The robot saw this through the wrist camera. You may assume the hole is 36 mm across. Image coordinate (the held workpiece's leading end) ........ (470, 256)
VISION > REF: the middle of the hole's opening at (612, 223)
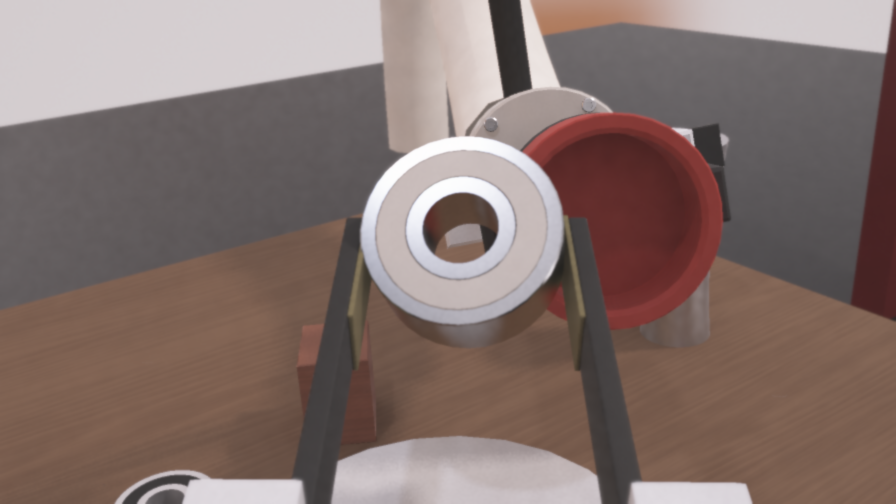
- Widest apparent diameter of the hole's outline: 182 px
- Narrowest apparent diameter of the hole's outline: 176 px
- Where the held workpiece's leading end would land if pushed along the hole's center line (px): (469, 248)
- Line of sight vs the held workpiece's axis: 22 degrees
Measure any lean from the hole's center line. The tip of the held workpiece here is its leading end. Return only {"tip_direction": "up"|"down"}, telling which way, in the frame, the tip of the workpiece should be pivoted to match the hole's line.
{"tip_direction": "up"}
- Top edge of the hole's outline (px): (615, 133)
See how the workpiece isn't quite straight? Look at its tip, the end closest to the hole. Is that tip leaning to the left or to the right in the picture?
Right
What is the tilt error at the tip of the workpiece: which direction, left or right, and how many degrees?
Right, 7°
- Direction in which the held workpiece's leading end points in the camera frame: [0.14, 0.35, 0.92]
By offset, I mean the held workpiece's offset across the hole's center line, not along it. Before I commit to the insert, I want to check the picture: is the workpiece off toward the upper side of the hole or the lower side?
It's off toward the lower side in the picture.
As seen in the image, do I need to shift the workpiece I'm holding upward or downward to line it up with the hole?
upward
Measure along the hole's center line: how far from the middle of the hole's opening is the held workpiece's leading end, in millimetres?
Unclear when looking along the axis: about 1 to 20 mm. A look from the side would settle it.
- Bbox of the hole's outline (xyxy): [522, 133, 703, 311]
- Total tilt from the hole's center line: 31 degrees
